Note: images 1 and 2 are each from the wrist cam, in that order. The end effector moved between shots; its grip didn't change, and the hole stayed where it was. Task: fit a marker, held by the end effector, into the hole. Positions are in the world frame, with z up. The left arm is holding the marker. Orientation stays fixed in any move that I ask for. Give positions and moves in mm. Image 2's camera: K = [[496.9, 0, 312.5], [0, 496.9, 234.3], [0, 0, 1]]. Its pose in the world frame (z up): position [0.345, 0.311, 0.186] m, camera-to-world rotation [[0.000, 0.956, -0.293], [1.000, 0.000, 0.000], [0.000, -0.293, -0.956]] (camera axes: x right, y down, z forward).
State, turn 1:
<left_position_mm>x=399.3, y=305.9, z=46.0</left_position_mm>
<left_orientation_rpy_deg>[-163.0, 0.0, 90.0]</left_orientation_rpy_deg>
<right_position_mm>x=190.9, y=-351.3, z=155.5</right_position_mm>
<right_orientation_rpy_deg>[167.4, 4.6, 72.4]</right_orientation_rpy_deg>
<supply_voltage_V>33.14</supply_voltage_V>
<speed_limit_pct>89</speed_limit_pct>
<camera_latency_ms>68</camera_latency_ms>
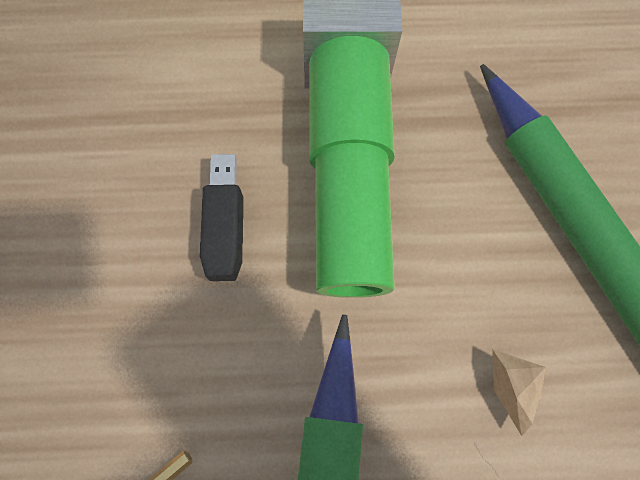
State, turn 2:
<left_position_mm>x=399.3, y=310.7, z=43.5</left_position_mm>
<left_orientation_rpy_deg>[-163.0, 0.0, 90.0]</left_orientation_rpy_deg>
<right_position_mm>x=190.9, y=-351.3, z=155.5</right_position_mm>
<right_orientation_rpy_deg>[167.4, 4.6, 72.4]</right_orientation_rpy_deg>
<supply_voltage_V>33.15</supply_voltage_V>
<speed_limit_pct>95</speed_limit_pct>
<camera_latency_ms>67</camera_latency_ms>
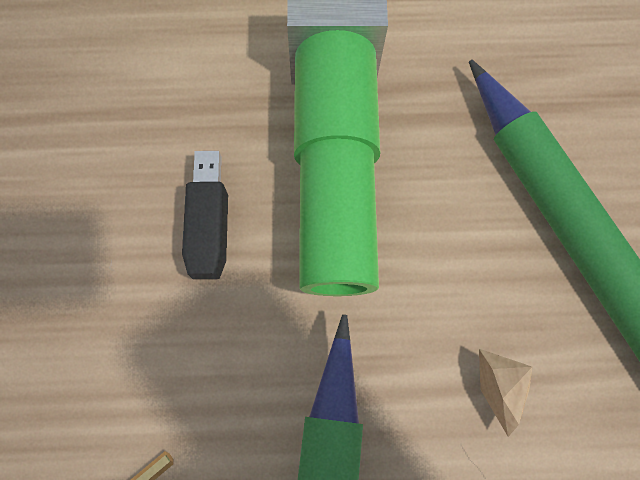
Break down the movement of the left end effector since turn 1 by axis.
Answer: x=0.0, y=4.8, z=-2.5
